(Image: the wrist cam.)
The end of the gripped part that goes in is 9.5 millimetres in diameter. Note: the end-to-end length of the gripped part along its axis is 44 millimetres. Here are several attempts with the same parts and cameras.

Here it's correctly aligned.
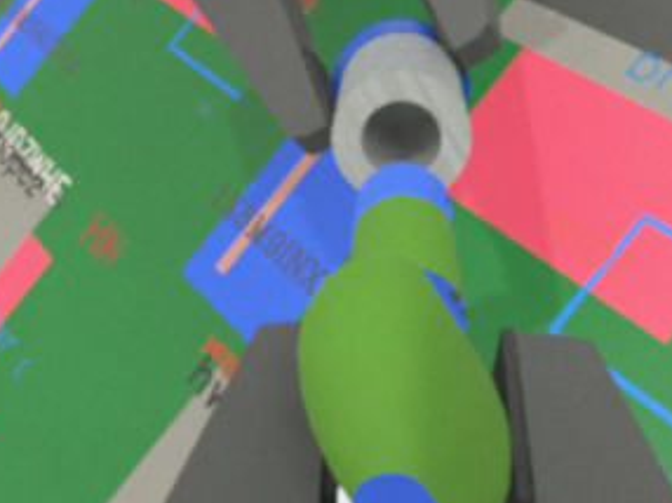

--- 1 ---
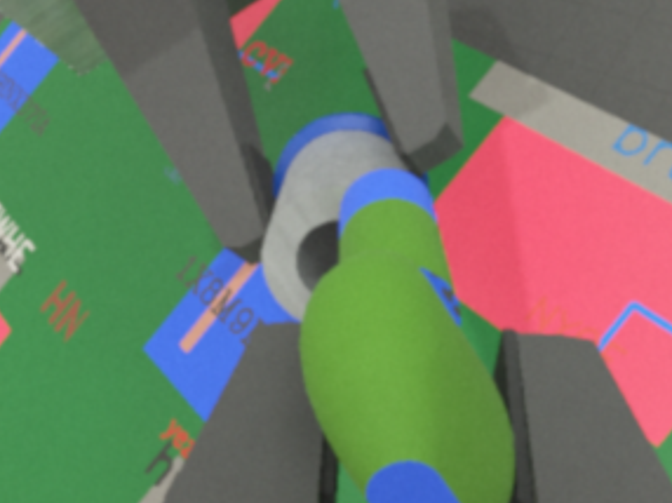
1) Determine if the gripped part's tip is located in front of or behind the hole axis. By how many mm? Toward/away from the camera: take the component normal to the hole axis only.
6.3 mm in front
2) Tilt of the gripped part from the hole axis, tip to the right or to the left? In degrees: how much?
3.0 degrees left
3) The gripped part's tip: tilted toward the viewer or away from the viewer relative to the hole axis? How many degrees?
0.4 degrees toward
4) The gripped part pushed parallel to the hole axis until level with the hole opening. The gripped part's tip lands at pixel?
[386, 210]
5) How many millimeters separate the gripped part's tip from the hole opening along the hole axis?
0.4 mm

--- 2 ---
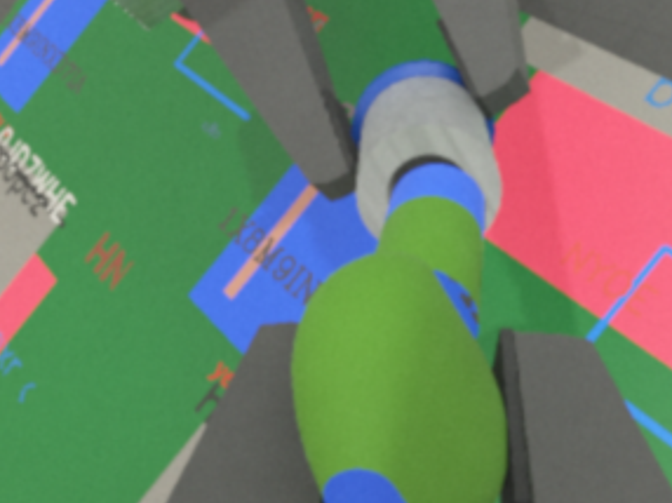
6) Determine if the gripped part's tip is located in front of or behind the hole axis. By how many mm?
4.2 mm in front
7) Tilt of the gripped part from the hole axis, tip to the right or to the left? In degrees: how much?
6.7 degrees right
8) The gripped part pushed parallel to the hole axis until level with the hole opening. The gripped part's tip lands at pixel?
[432, 159]
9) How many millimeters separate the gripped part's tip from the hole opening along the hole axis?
13.6 mm

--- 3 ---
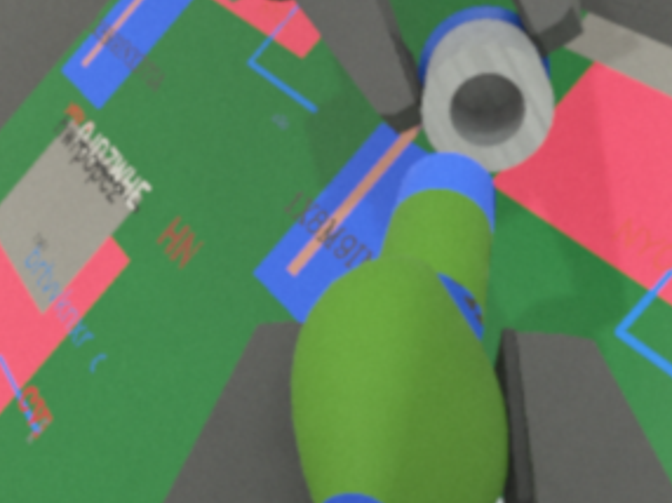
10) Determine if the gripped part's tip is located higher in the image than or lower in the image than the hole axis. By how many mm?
0.8 mm lower
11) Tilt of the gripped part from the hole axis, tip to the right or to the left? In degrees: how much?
4.2 degrees right
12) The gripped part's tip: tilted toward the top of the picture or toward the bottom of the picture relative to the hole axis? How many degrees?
6.8 degrees up
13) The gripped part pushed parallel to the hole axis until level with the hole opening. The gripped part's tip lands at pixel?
[451, 115]
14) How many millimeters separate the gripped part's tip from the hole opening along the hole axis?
Hard to tell when looking along the axis: about 21 to 34 mm. A side view would help.

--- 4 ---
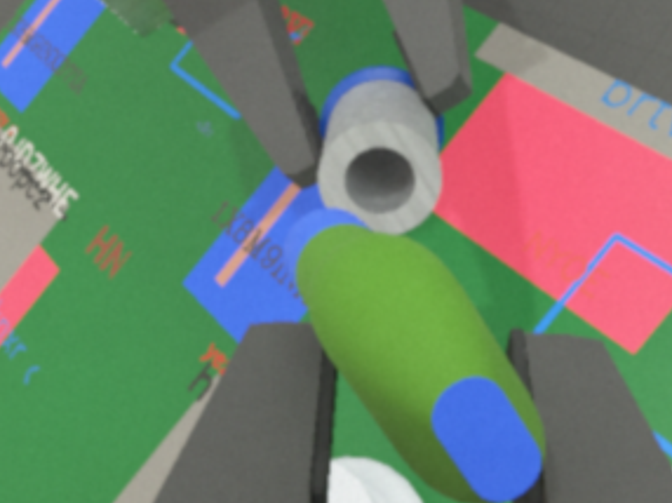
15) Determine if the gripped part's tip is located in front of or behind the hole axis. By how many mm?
4.1 mm in front
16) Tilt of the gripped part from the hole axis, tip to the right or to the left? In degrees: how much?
14.3 degrees left
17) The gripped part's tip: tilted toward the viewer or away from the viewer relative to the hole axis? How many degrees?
14.3 degrees away
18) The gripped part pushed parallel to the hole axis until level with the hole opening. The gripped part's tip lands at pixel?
[343, 148]
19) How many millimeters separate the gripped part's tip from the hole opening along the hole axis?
31.0 mm

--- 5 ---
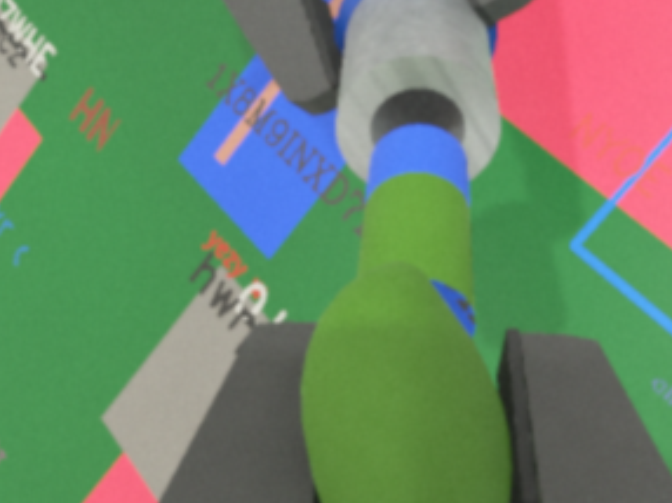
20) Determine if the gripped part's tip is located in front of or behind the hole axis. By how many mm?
0.1 mm in front
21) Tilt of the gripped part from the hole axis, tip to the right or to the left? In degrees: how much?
1.6 degrees right
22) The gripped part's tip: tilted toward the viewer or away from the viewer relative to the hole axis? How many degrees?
0.3 degrees away
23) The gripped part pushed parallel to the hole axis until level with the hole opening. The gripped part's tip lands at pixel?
[417, 129]
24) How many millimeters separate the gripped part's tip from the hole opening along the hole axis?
6.6 mm

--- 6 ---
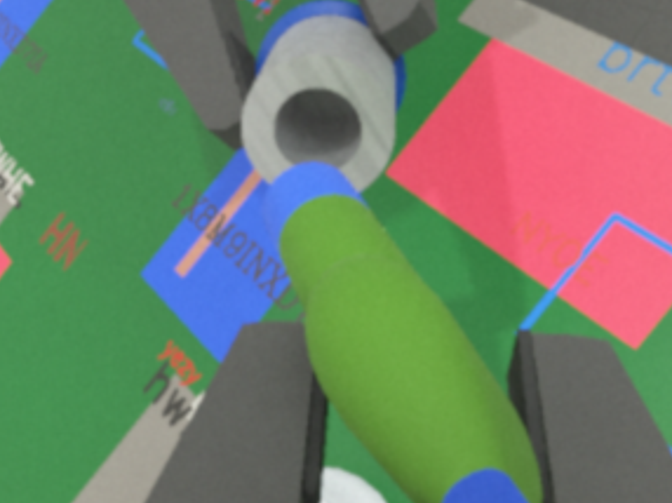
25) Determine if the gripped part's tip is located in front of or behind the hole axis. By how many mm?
3.7 mm behind
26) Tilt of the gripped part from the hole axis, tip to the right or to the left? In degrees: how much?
18.5 degrees left
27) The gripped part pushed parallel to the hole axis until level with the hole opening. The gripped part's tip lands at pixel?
[317, 163]
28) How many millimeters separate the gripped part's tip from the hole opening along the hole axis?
11.7 mm
